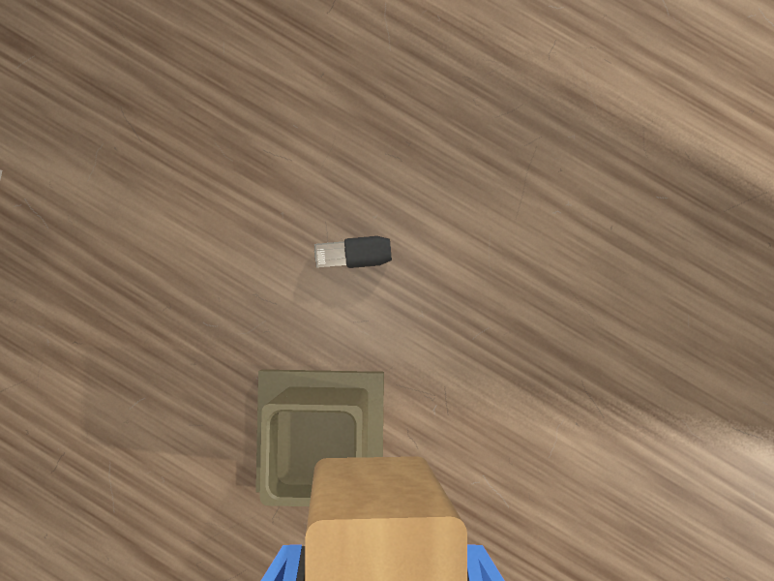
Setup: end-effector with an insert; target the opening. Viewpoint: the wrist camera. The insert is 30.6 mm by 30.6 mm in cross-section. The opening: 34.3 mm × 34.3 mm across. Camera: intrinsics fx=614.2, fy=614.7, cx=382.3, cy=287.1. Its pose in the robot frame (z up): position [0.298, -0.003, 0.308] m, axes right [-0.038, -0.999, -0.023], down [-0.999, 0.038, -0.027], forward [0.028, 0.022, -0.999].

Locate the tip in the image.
(371,515)
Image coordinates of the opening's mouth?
(311,455)
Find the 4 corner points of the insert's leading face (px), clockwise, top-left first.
(314,458), (428,456), (429,572), (313,576)
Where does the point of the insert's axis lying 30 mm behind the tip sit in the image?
(380,561)
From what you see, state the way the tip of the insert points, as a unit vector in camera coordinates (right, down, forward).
[-0.08, 0.04, 1.00]
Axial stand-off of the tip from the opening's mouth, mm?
83.6 mm
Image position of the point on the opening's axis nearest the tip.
(267,533)
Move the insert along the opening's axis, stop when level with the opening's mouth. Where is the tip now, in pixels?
(380,443)
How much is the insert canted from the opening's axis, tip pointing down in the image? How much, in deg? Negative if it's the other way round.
+0.5
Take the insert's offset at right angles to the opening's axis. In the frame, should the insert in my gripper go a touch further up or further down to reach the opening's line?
down
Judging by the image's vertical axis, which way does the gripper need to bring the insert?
Down
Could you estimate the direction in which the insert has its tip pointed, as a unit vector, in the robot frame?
[0.00, 0.10, -0.99]
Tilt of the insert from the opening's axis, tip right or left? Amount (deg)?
Left, 5.7 degrees
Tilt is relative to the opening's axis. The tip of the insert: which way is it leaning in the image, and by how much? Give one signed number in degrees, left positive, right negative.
5.7°
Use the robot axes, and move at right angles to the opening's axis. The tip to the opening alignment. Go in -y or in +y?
+y
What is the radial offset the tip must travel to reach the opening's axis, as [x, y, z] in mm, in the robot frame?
[-3.8, 28.1, 0.0]
